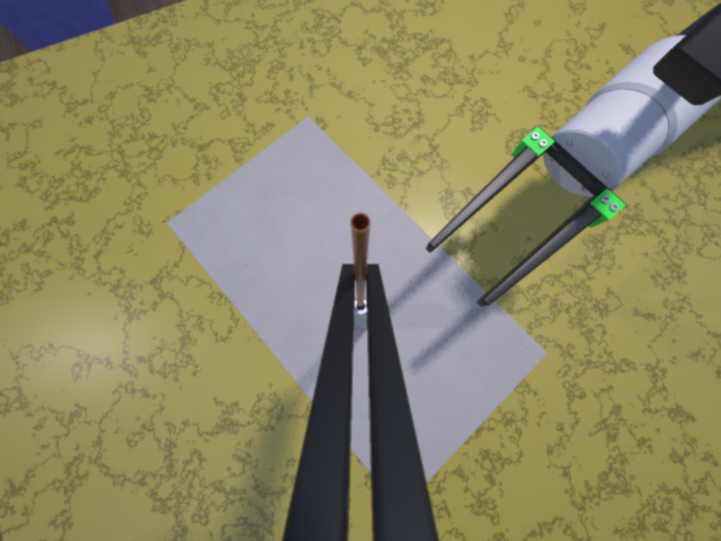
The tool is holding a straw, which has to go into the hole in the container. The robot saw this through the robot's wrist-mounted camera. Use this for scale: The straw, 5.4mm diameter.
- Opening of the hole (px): [360, 306]
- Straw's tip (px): [360, 302]
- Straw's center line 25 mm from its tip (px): [360, 297]
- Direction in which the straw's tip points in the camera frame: [0.00, 0.23, 0.97]
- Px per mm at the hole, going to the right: 1.3
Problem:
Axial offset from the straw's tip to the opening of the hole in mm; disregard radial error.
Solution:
Can't tell exactly when looking along the axis: about 0 to 20 mm. A look from the side would settle it.
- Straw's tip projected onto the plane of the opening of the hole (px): [360, 304]
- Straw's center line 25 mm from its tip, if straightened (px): [360, 297]
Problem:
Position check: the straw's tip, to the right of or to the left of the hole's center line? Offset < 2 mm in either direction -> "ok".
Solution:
ok
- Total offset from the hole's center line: 1.2 mm
